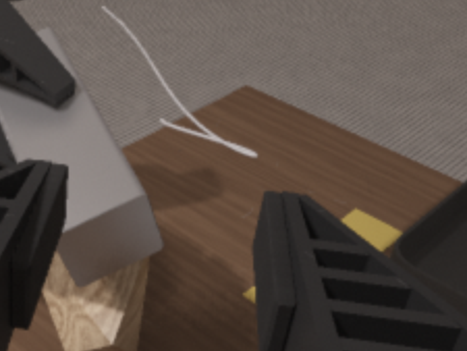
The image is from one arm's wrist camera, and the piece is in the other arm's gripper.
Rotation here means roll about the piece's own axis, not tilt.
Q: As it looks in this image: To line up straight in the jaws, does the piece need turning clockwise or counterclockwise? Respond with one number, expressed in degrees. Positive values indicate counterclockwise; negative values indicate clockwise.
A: -15.9
